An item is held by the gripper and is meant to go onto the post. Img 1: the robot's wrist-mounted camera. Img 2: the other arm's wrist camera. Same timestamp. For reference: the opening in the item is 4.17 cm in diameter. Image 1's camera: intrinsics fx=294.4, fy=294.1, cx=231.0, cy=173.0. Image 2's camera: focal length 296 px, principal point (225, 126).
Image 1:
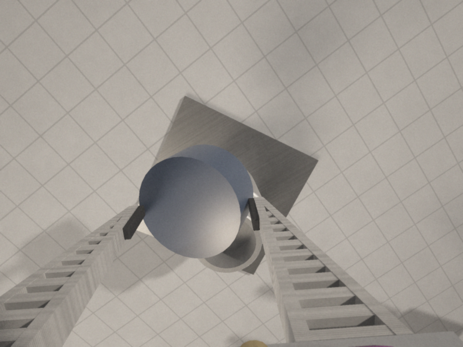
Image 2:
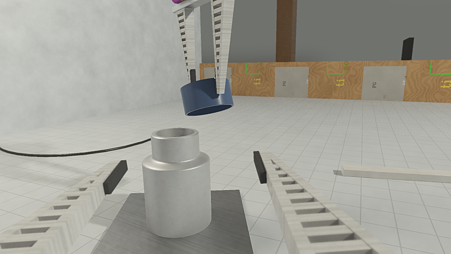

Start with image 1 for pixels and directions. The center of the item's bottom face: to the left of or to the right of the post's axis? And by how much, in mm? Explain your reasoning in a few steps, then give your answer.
Leading end at (207, 190), post at (227, 243)
Gap along the axis ≈ 13.8 mm
Pushed straight on, it lands at (208, 181)
Its miss has a component of 16.1 px left
Scale that way ≈ 1.82 px/mm
Offset = 16.1 / 1.82 = 8.8 mm
Answer: 8.8 mm left
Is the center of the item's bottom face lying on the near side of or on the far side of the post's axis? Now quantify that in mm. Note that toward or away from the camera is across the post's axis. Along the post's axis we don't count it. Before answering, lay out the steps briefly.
Image 1: leading end at (207, 190), post at (227, 243)
Image 2: leading end at (209, 110), post at (175, 132)
Let g be the gap along the axis, d the offset away from image 1's camera, and s the offset to the right in image 1
s ≈ -8.9 mm
In image 1 it looks -26.1 mm out along the axis: 0.5 g + 0.86 d + 0.04 s = -26.1
In image 2 it looks 18.3 mm out along the axis: 0.97 g - 0.08 d - 0.21 s = 18.3
Solving: g = 13.8 mm, d = -38.0 mm
Answer: 38.0 mm to the near side
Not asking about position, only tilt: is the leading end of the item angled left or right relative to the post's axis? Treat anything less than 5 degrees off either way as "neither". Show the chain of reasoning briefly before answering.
Leading end at (207, 190)
20 mm back along its center line: (190, 206)
If it were straight, that would be at (207, 206)
The difference has a component of 16.5 px left
At about 2.38 px/mm, that's 16.5 / 2.38 = 6.9 mm
Its rear end leans asin(6.9 / 20) = 20° that way, so its leading end points right
Answer: right
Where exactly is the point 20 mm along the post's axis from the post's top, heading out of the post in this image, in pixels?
(229, 263)
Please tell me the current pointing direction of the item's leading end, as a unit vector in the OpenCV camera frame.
[0.28, -0.30, 0.91]
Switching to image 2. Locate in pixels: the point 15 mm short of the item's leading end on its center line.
(206, 94)
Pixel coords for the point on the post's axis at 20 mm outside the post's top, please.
(173, 108)
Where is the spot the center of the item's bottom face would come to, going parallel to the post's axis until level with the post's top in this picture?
(210, 125)
